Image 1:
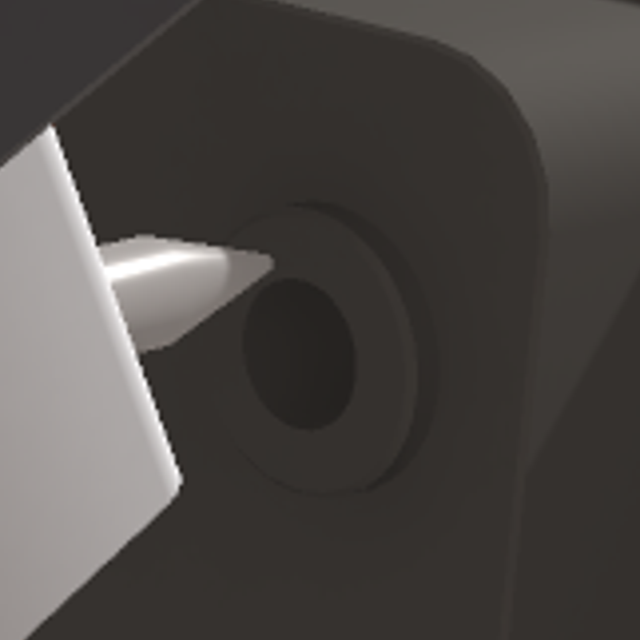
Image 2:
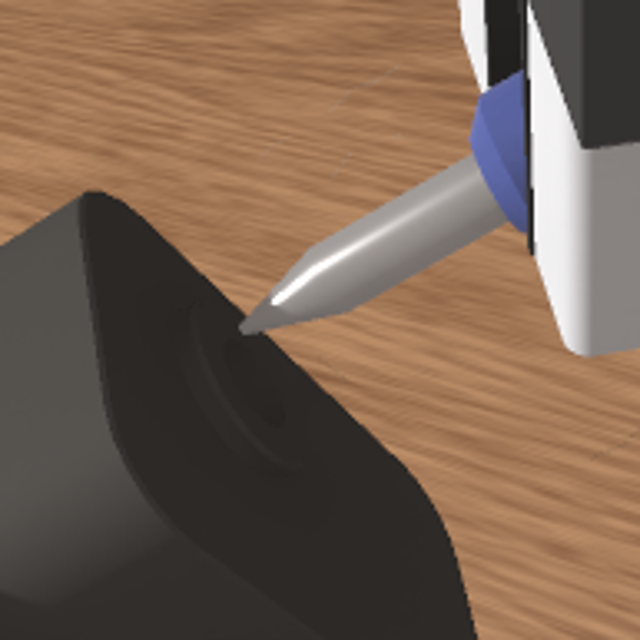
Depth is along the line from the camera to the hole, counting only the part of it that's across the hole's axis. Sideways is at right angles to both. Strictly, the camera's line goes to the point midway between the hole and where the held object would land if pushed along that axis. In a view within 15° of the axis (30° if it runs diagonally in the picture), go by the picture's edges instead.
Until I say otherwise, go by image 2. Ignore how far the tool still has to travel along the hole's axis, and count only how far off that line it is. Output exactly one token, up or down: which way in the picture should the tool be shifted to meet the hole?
down

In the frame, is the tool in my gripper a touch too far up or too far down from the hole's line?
up

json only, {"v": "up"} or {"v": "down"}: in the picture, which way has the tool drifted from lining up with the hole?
{"v": "up"}

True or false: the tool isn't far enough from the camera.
True

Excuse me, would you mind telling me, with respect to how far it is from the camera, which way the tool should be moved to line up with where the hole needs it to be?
Farther from the camera

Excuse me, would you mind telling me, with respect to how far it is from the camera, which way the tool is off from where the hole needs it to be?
Too near the camera
